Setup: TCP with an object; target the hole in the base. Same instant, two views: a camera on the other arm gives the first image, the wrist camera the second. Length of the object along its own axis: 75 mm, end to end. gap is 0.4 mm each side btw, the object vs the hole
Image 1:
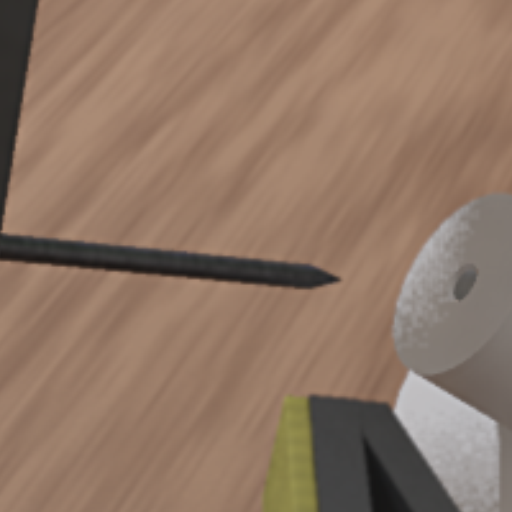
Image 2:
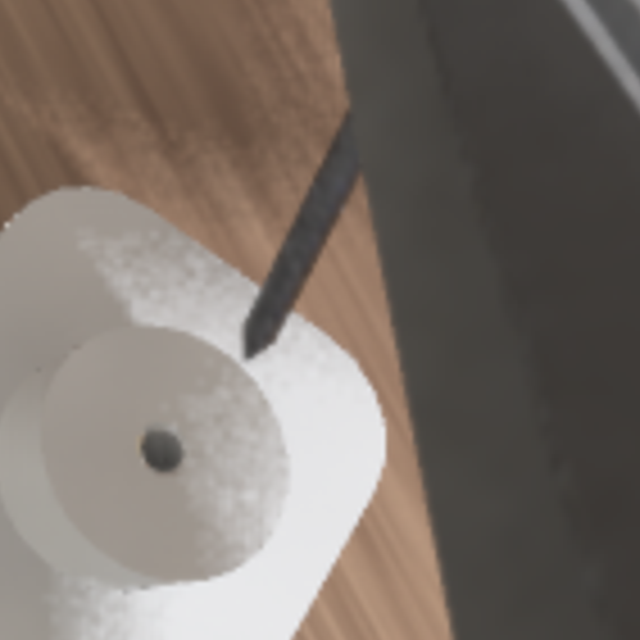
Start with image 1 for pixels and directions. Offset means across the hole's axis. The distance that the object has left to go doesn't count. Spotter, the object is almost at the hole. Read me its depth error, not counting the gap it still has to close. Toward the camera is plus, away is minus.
-1 mm
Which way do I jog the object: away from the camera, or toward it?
toward
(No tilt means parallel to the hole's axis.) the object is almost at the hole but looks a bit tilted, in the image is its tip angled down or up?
its tip is angled up.
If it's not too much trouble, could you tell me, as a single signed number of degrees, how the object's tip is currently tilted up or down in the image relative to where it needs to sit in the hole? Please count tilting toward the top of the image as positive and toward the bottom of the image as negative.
+21°
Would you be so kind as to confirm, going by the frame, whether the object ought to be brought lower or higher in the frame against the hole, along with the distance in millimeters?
Higher, 5 mm
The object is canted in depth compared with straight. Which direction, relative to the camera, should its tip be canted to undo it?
Toward the camera
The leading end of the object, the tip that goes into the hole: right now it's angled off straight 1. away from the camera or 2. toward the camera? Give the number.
1
